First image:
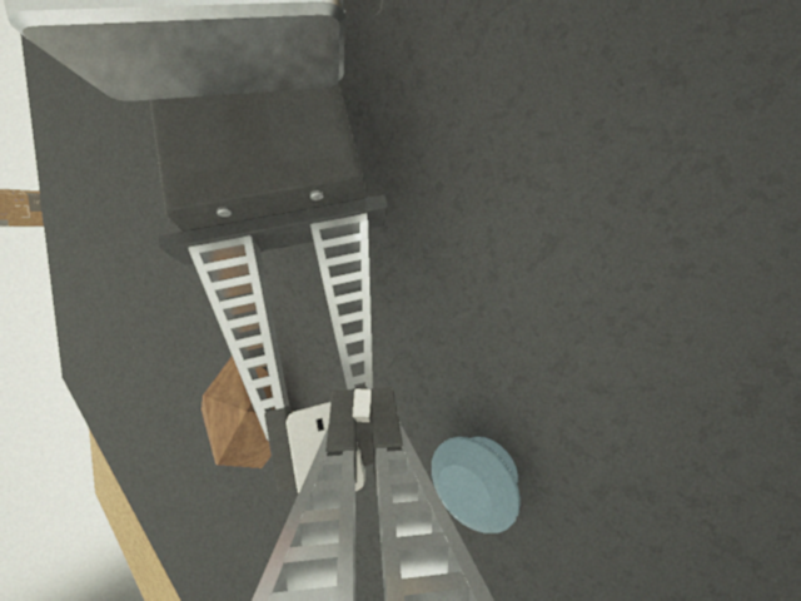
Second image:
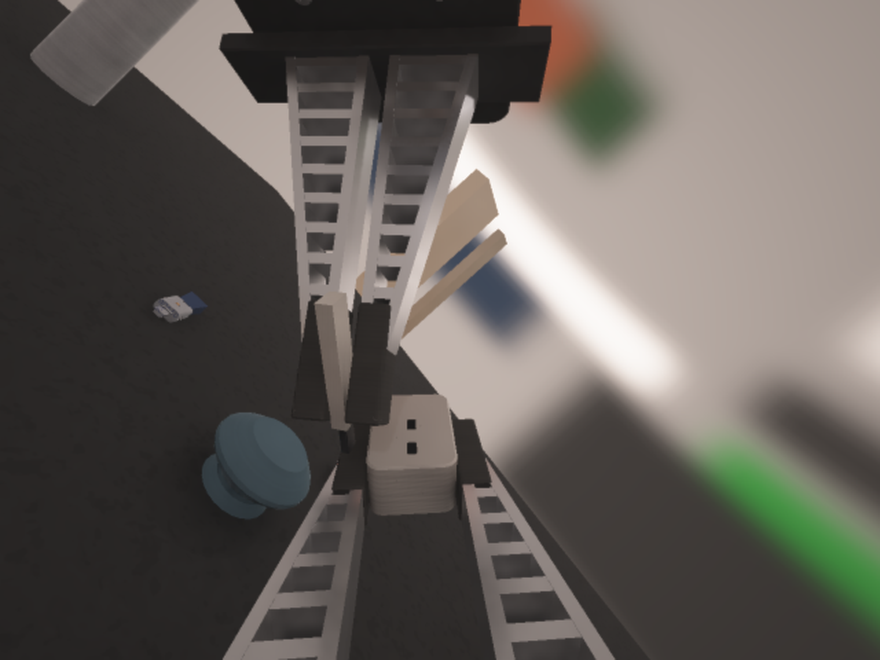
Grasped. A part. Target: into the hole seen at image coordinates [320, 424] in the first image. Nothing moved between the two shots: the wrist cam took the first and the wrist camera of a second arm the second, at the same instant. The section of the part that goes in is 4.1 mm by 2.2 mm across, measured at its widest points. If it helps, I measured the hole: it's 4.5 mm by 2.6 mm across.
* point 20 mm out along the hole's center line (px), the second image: (410, 382)
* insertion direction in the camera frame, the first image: [-0.08, 0.32, 0.94]
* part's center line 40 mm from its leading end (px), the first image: (362, 403)
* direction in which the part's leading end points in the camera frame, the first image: [-0.07, 0.36, 0.93]
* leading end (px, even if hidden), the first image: (364, 413)
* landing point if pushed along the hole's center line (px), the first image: (364, 413)

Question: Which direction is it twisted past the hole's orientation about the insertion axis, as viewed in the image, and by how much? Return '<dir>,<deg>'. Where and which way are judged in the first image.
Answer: clockwise,17

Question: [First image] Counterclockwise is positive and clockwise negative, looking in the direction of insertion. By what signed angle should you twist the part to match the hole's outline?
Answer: +17°
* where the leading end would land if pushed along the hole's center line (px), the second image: (348, 450)
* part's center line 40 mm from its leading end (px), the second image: (331, 304)

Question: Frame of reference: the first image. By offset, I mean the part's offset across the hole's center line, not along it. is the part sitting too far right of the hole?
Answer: yes

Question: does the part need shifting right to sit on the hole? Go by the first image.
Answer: no

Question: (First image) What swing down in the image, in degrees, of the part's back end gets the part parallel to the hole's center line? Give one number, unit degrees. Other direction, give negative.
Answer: 3

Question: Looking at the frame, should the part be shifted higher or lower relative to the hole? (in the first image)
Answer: Lower

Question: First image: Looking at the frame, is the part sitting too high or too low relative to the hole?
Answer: Too high
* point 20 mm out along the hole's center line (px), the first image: (312, 425)
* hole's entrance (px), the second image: (411, 448)
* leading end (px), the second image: (348, 447)
